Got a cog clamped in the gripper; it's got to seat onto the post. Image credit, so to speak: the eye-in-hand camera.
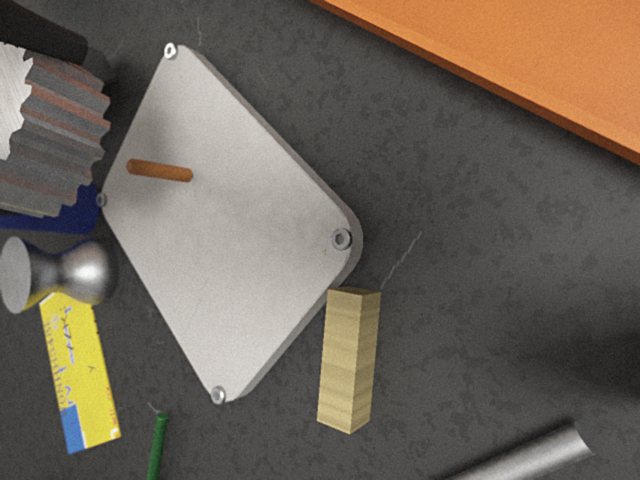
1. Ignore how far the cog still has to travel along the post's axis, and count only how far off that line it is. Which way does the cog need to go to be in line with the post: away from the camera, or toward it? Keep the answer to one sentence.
It needs to go away from the camera.

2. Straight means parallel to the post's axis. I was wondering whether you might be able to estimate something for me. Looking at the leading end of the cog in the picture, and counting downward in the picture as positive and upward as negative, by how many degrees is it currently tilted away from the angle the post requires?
+11°

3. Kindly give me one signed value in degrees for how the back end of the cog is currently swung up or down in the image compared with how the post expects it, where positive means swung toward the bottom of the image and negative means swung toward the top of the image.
-11°

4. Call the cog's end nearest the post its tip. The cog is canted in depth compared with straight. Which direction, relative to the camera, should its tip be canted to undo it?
Toward the camera

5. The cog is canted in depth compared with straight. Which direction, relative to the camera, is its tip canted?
Away from the camera

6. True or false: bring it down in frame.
True

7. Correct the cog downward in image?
Yes
